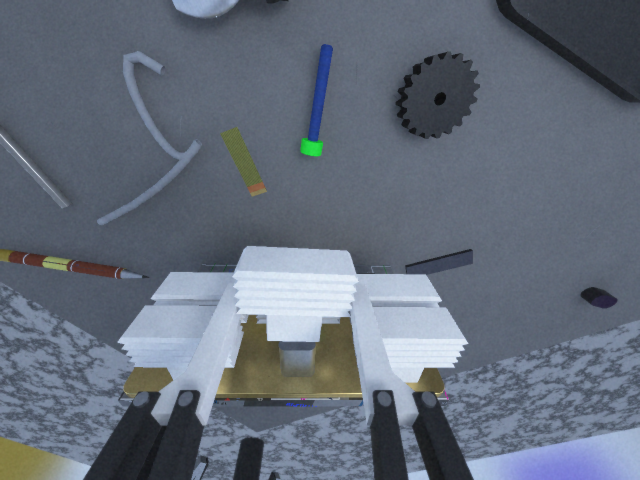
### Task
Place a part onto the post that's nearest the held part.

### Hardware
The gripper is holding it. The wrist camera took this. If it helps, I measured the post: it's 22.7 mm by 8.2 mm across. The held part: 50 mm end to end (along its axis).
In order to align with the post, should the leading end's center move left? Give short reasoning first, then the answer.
Leading end at x=293, y=330, post at x=297, y=344
Gap along the axis ≈ 12.0 mm
Pushed straight on, it lands at x=294, y=343
Its miss has a component of 2.8 px left
Scale that way ≈ 1.64 px/mm
Offset = 2.8 / 1.64 = 1.7 mm
So: No

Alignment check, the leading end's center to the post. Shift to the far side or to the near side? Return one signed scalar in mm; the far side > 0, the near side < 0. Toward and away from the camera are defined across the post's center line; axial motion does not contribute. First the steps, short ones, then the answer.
Leading end at x=293, y=330, post at x=297, y=344
Gap along the axis ≈ 12.0 mm
Pushed straight on, it lands at x=294, y=343
Its miss has a component of 0.8 px to the far side
Scale that way ≈ 1.45 px/mm
Offset = 0.8 / 1.45 = 0.6 mm
So: -0.6

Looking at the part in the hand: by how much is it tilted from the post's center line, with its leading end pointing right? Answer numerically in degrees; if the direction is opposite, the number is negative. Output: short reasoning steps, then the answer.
Leading end at x=293, y=330
30 mm back along its center line: x=295, y=291
If it were straight, that would be at x=292, y=293
The difference has a component of 3.5 px right
At about 1.9 px/mm, that's 3.5 / 1.9 = 1.8 mm
Its back end leans asin(1.8 / 30) = 3° that way, so its leading end points left
So: -3

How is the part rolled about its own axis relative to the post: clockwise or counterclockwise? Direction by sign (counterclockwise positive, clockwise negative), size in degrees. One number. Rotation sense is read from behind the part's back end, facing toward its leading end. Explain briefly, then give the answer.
Across its leading end, its midline runs from x=268, y=330 to x=318, y=331
Matched to the post, that would run from x=268, y=329 to x=318, y=332
So it's rolled about 1° counterclockwise
So: +1

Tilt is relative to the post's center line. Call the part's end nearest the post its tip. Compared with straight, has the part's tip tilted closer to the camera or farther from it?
Closer to the camera.

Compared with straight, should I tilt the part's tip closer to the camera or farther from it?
Farther from the camera.
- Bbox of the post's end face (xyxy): [278, 338, 315, 350]
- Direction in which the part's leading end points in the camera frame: [-0.08, 0.88, 0.47]
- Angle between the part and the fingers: 95°
